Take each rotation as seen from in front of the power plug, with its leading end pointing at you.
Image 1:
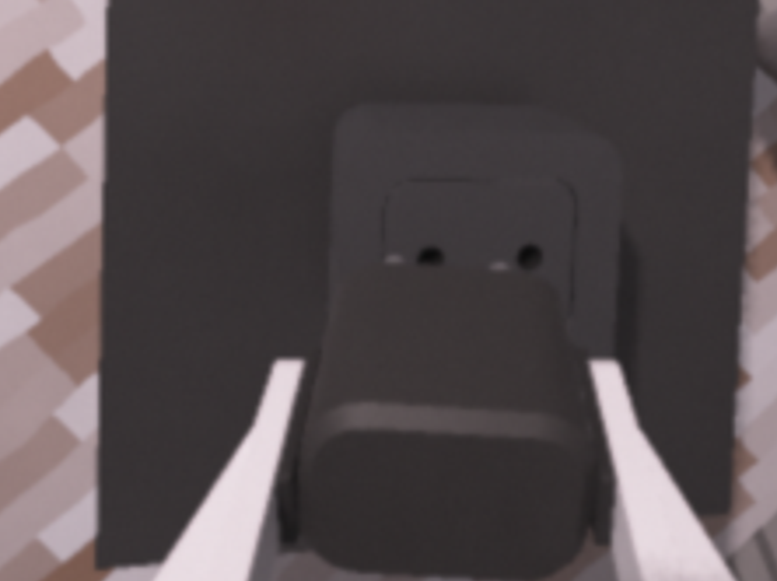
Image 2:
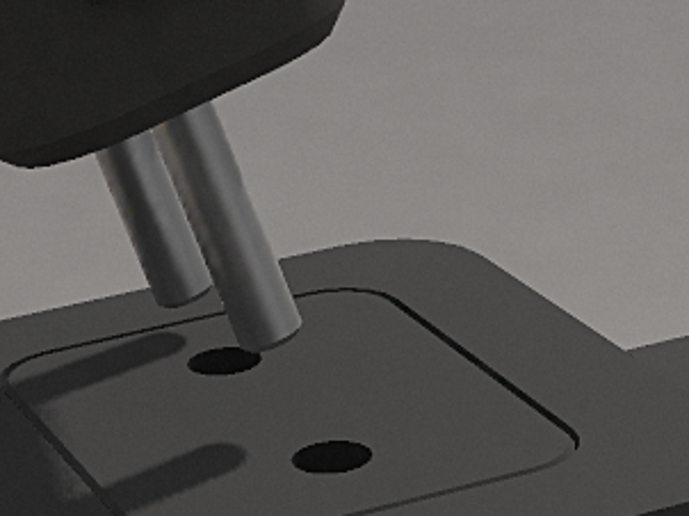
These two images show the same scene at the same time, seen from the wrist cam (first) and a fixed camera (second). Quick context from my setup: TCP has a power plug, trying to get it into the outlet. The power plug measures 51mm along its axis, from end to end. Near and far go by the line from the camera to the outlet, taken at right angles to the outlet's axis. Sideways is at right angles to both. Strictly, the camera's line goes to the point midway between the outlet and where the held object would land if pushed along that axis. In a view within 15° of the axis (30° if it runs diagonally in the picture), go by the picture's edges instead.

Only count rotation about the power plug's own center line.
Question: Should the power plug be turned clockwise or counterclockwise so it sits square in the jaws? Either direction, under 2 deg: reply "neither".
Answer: clockwise
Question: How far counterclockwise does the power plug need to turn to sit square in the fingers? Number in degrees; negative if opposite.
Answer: -4.1
